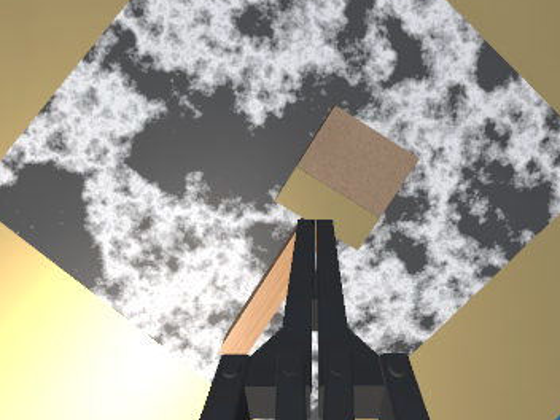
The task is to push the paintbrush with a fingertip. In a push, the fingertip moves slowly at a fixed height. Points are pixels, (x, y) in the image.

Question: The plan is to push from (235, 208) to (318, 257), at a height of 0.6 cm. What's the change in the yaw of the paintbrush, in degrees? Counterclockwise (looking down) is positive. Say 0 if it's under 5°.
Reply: 24
